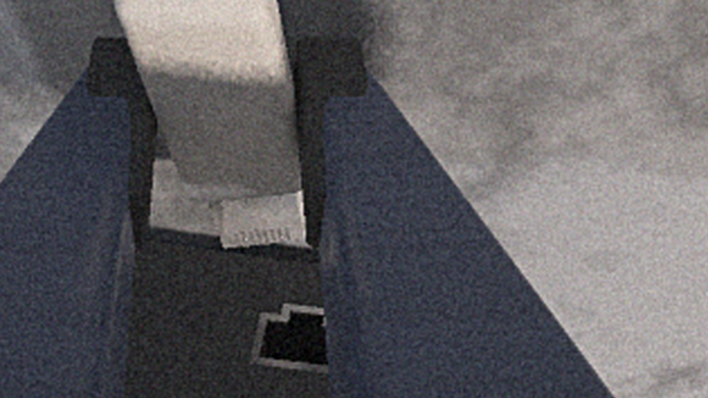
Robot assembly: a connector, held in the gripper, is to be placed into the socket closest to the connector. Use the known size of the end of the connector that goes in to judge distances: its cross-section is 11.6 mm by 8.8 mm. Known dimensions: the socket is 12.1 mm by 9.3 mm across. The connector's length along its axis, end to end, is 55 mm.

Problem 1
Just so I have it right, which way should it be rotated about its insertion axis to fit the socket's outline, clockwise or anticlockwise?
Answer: Clockwise
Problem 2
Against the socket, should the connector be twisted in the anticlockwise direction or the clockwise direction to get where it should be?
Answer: clockwise
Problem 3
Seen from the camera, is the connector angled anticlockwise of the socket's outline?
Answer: Yes
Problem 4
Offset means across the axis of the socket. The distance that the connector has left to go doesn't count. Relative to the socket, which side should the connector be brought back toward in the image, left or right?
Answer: Right
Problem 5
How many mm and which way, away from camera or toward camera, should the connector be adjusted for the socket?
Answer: 8.4 mm toward the camera.
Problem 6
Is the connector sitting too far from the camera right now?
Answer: Yes
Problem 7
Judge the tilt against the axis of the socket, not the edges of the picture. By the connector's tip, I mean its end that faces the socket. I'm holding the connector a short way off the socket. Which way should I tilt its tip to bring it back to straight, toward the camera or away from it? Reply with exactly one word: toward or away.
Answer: toward
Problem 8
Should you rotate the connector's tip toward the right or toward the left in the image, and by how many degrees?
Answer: Toward the left, 8°
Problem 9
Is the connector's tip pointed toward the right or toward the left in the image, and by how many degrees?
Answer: Toward the right, 8°
